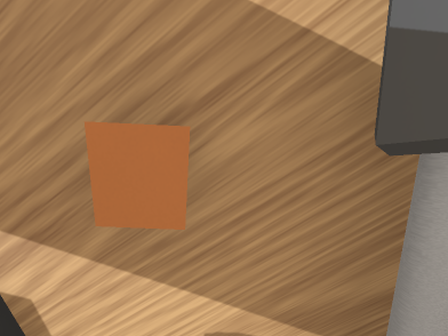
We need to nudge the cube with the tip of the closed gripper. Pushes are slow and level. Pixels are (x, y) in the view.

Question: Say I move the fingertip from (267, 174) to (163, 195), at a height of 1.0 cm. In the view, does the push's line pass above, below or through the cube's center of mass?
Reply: Below it

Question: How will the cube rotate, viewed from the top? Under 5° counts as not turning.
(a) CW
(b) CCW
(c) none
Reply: a
